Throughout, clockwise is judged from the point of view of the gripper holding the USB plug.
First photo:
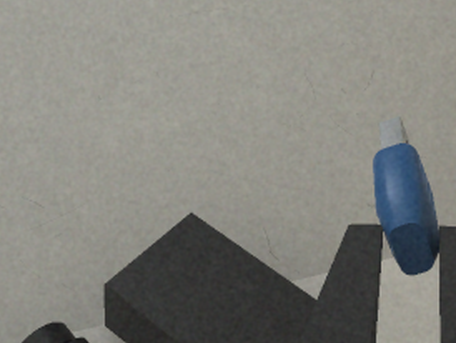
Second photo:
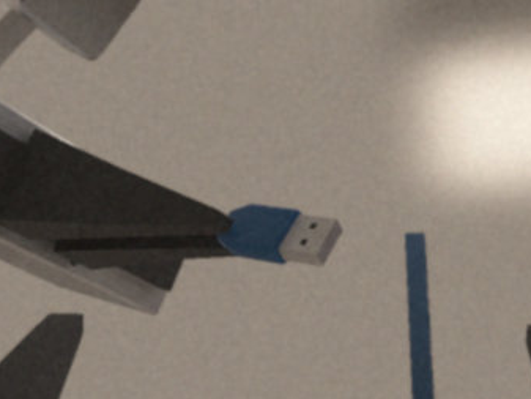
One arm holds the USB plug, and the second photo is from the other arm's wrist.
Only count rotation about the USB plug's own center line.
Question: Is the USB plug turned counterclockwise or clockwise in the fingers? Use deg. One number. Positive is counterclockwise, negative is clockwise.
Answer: 19.2

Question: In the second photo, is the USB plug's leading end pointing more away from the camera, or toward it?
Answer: toward

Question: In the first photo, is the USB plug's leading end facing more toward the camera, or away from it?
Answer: away

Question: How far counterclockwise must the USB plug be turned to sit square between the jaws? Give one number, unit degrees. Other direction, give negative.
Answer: -19.2
